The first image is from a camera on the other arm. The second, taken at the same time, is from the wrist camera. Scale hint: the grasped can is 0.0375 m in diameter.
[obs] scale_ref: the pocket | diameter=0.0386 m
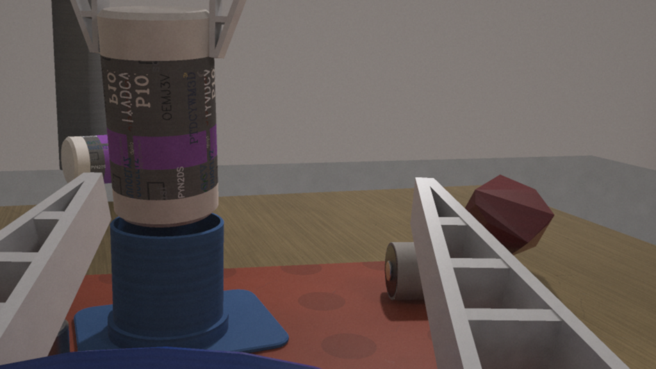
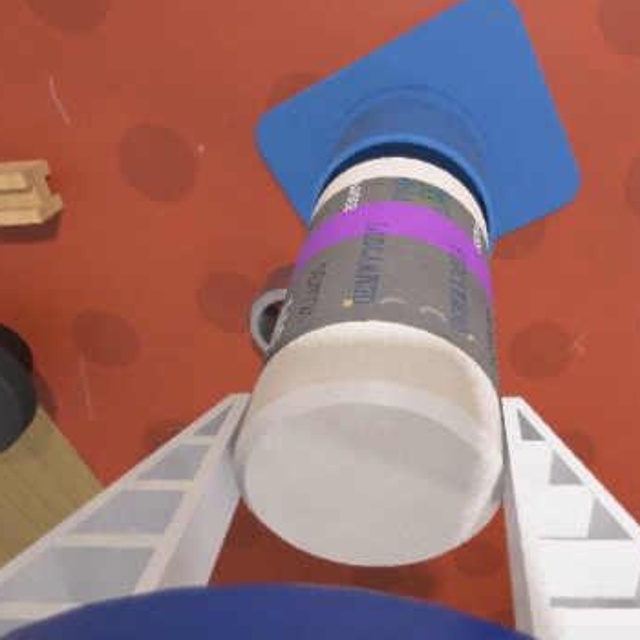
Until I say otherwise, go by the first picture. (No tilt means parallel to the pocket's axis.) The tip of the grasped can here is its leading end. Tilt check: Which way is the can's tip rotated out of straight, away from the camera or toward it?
The tip is rotated 7° away from the camera.
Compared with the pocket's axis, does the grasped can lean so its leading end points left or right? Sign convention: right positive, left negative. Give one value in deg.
2
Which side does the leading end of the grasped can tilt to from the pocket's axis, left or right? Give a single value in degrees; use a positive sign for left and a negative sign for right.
-2
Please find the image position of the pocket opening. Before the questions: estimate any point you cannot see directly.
(168, 221)
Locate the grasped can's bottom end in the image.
(167, 209)
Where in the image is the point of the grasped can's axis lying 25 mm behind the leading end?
(163, 144)
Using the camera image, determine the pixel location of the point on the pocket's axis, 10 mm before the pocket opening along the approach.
(167, 195)
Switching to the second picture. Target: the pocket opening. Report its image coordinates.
(401, 232)
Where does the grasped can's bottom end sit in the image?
(400, 239)
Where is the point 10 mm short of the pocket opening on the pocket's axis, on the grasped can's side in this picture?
(399, 250)
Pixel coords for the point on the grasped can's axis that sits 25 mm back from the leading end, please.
(392, 304)
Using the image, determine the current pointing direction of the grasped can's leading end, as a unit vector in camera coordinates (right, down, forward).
[0.00, -0.67, 0.75]
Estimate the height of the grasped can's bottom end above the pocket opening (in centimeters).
0.45
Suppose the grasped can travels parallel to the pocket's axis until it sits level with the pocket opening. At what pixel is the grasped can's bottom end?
(401, 232)
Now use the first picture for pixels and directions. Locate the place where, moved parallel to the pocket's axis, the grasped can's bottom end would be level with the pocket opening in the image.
(167, 221)
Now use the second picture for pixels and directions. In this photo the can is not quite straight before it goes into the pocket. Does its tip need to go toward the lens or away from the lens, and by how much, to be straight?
Away from the lens, 7°
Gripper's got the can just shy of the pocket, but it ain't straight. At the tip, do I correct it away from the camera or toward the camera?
Away
